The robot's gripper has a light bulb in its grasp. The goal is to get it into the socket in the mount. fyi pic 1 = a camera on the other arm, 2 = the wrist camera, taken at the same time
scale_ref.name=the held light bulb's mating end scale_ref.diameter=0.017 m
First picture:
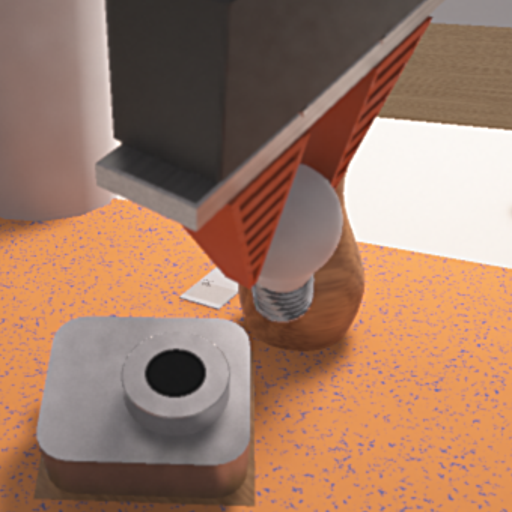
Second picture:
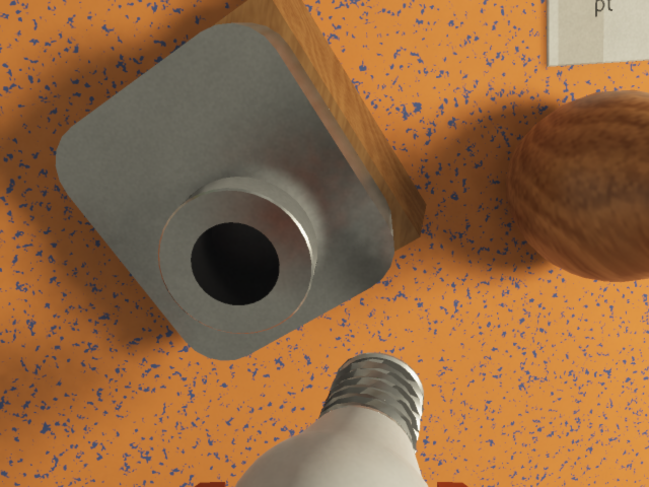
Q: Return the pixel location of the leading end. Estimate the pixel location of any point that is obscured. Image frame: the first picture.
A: [282, 298]
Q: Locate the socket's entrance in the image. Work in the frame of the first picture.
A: [175, 372]
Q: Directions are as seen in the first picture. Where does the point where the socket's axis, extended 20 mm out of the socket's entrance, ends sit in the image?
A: [173, 328]
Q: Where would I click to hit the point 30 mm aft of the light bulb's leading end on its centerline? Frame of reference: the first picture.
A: [281, 235]
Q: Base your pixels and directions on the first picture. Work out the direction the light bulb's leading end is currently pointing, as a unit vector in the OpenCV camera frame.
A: [0.14, 0.50, 0.86]
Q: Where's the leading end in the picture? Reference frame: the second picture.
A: [379, 389]
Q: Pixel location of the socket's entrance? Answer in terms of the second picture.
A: [235, 265]
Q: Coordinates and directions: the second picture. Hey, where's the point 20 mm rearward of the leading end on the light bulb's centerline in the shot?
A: [356, 465]
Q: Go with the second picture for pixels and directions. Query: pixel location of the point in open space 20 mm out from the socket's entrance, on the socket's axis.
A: [209, 309]
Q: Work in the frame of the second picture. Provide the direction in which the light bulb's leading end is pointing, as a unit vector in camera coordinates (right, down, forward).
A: [0.25, -0.37, 0.90]
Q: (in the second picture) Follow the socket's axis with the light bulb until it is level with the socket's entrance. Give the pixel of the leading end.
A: [378, 345]
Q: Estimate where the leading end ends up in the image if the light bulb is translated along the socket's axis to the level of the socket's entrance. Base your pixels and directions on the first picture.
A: [279, 334]
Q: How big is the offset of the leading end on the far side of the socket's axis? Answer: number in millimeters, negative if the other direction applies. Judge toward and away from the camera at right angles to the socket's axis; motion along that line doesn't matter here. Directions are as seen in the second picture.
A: 11
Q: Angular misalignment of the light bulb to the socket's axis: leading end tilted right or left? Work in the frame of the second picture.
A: Right
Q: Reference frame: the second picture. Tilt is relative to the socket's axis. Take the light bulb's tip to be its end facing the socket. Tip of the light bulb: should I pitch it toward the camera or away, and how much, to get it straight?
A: Away, 4°
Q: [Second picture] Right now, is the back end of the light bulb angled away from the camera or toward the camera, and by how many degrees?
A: Away from the camera, 4 degrees
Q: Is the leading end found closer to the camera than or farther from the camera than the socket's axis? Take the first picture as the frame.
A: Farther
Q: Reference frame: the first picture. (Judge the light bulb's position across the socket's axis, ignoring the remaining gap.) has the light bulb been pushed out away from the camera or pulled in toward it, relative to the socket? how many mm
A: pushed out away from the camera, 16 mm
